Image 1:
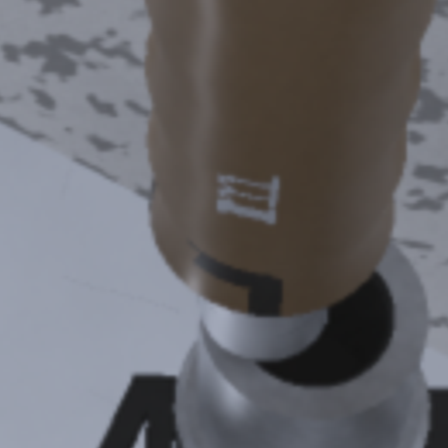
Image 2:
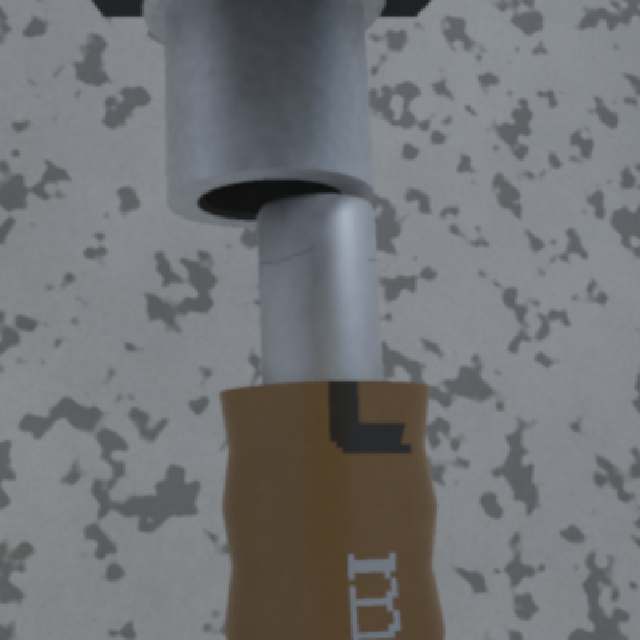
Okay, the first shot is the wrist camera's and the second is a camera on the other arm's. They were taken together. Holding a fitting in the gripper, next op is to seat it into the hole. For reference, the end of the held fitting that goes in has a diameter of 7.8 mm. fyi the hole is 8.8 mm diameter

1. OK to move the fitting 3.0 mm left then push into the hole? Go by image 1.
Not yet. That move goes the wrong way. Shift the fitting 3.0 mm right. Then push it straight in.
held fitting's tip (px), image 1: x=263, y=304
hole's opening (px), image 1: x=314, y=313
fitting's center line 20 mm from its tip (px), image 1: x=277, y=131
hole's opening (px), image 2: x=269, y=201
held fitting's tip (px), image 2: x=314, y=210
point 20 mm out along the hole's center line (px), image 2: x=280, y=509
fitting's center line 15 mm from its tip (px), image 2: x=324, y=437
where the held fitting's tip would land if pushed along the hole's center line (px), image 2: x=314, y=201
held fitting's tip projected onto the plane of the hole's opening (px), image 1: x=263, y=308

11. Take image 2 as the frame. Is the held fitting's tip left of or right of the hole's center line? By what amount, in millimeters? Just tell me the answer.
3.0 mm right
